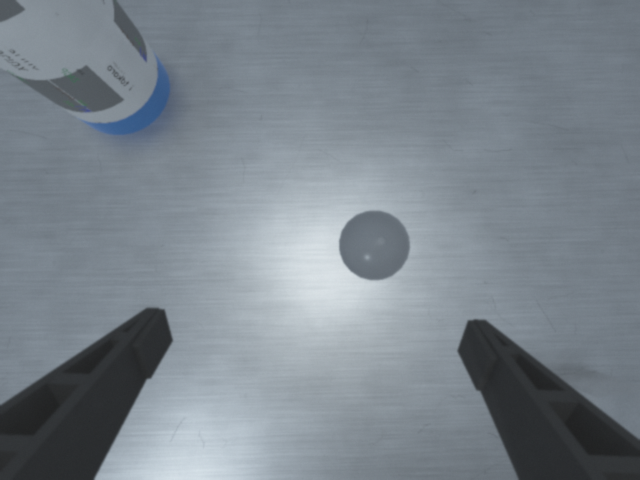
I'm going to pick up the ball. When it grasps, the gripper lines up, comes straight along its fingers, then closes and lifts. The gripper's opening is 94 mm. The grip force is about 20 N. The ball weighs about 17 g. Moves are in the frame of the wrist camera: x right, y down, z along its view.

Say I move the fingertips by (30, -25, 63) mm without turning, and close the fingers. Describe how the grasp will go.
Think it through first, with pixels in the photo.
Open fingertips: (285, 243) and (462, 249)
Their height above the table: 22 mm
Way in: clear.
The fingers overlap it by 15 mm from their tips.
Width at the pads: 36 mm
Once gripped, the pads press on it about 15° from head-on.
Weight: about 17 g
Center of mass: (373, 245)
The pads can hold that.
Answer: It's held firmly, and lifts cleanly.
